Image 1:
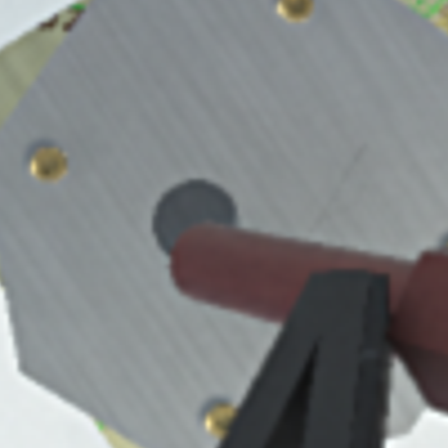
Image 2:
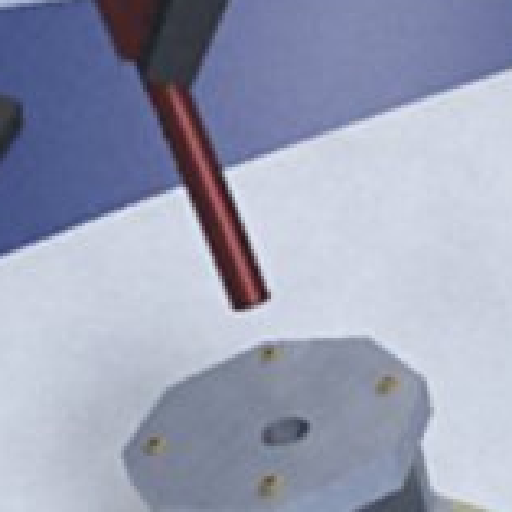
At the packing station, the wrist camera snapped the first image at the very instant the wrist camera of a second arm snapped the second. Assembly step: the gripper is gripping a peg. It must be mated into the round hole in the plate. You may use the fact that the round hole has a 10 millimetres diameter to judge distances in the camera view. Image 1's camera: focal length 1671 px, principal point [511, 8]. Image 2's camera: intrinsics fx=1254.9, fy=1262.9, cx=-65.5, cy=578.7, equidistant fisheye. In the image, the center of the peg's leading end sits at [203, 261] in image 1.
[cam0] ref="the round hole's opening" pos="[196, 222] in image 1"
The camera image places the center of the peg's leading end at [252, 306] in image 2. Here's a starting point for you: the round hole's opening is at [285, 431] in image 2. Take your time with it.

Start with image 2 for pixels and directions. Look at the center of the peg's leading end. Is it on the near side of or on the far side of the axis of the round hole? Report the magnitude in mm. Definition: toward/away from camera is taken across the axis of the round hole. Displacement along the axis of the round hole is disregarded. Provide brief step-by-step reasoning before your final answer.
Leading end at [252, 306], round hole at [285, 431]
Gap along the axis ≈ 27.9 mm
Pushed straight in, it lands at [291, 431]
Its miss has a component of 1.5 px to the near side
Scale that way ≈ 2.67 px/mm
Offset = 1.5 / 2.67 = 0.6 mm
So: near side, 0.6 mm

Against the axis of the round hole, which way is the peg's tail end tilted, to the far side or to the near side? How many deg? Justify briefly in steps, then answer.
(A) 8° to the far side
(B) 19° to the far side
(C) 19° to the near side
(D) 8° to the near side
If it were straight, the peg would be seen about 65° from end-on
It's seen about 84° from end-on
Its tail end leans 84 - 65 = 19° to the far side, so its leading end points to the near side
So: B

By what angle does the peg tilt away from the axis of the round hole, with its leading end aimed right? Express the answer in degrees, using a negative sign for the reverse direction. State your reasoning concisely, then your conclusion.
Leading end at [252, 306]
50 mm back along its center line: [151, 51]
If it were straight, that would be at [164, 53]
The difference has a component of 11.1 px left
At about 5.66 px/mm, that's 11.1 / 5.66 = 2.0 mm
Its tail end leans asin(2.0 / 50) = 2° that way, so its leading end points right
So: 2

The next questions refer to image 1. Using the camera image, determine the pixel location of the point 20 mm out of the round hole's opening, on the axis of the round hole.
[205, 240]

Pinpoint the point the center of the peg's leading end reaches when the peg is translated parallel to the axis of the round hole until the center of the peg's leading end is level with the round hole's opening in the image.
[190, 233]

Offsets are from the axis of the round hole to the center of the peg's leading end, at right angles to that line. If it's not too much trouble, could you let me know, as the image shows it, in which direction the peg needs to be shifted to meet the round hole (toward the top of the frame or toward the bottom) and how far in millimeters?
Toward the top of the frame, 1.3 mm

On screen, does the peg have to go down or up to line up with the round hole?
Up

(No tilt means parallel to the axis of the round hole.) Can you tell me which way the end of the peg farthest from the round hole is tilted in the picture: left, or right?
Right

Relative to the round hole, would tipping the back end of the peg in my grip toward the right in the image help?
No
